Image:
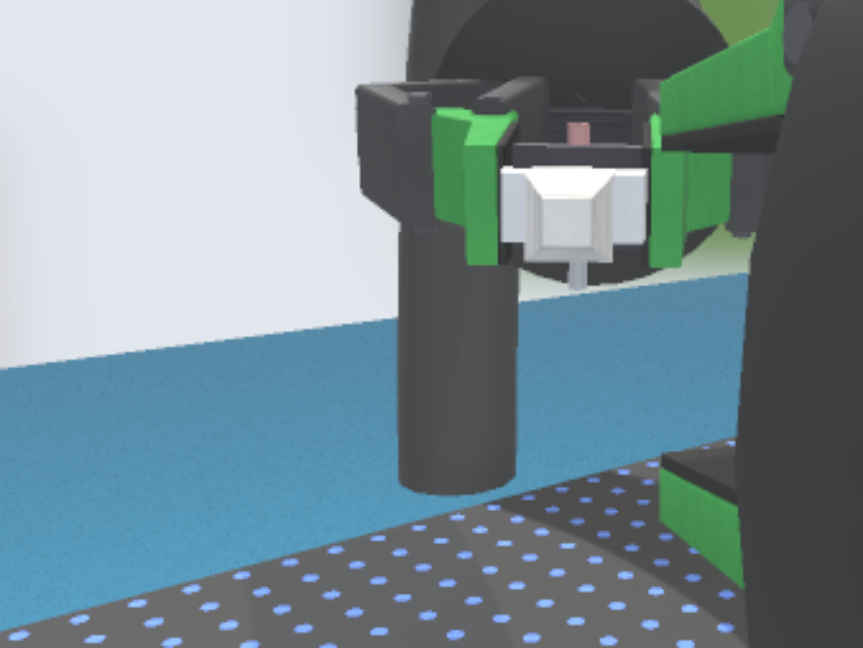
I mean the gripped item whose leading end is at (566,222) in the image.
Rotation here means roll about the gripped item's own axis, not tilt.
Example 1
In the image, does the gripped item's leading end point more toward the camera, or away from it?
Toward
